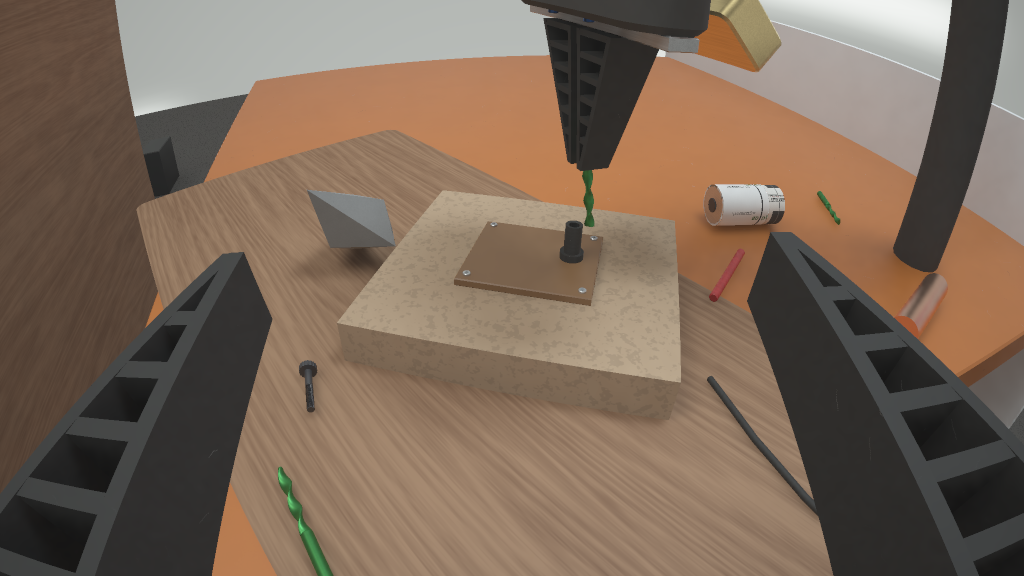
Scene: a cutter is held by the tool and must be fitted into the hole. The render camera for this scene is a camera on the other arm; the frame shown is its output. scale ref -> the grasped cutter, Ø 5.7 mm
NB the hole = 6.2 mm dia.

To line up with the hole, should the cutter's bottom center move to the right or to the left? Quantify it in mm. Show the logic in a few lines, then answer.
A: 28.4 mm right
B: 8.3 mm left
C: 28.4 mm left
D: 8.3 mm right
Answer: Bottom at [589, 225], hole at [574, 224]
Gap along the axis ≈ 3.1 mm
Pushed straight in, it lands at [588, 230]
Its miss has a component of 15.1 px to the right
Scale that way ≈ 1.82 px/mm
Offset = 15.1 / 1.82 = 8.3 mm
So: B

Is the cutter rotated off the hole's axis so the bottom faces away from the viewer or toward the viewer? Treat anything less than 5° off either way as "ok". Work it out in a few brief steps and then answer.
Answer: Bottom at [589, 225]
30 mm back along its center line: [587, 175]
If it were straight, that would be at [594, 174]
The difference has a component of 1.1 px toward the viewer
At about 0.73 px/mm, that's 1.1 / 0.73 = 1.5 mm
Its tail end leans asin(1.5 / 30) = 3° that way, so its bottom points away from the viewer
So: ok

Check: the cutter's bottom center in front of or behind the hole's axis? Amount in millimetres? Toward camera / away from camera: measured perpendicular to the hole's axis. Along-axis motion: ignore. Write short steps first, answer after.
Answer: Bottom at [589, 225], hole at [574, 224]
Gap along the axis ≈ 3.1 mm
Pushed straight in, it lands at [588, 230]
Its miss has a component of 4.7 px toward the viewer
Scale that way ≈ 0.85 px/mm
Offset = 4.7 / 0.85 = 5.5 mm
So: 5.5 mm in front

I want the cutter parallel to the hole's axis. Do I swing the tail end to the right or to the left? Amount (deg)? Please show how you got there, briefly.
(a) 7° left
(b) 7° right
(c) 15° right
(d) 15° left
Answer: Bottom at [589, 225]
30 mm back along its center line: [587, 175]
If it were straight, that would be at [594, 174]
The difference has a component of 7.1 px to the left
At about 1.95 px/mm, that's 7.1 / 1.95 = 3.6 mm
Its tail end leans asin(3.6 / 30) = 7° that way, so its bottom points to the right
So: b
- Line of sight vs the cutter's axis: 60°
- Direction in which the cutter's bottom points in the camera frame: [0.10, 0.80, 0.59]
